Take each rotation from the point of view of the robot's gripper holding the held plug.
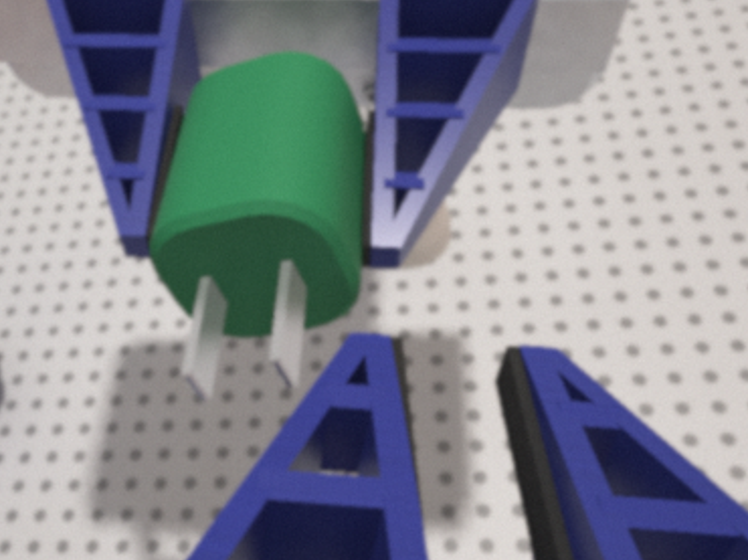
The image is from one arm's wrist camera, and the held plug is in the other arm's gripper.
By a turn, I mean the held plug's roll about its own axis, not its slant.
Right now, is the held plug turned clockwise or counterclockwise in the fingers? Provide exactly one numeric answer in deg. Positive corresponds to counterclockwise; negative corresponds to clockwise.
-19.5
